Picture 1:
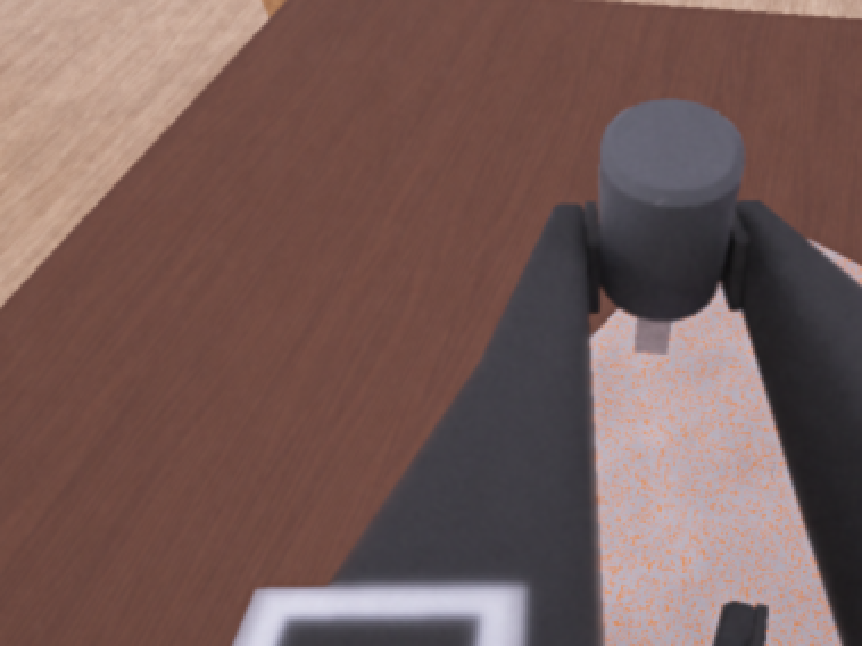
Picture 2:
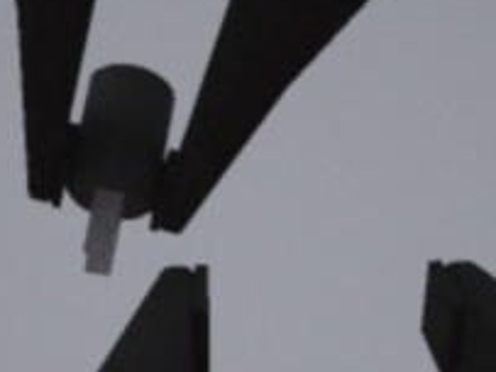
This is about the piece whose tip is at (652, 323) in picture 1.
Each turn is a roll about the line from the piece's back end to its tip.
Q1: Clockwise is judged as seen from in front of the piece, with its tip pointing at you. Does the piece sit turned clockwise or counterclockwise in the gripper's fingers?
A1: counterclockwise

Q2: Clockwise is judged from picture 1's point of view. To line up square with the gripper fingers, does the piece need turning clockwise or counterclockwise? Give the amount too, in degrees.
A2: counterclockwise, 8°
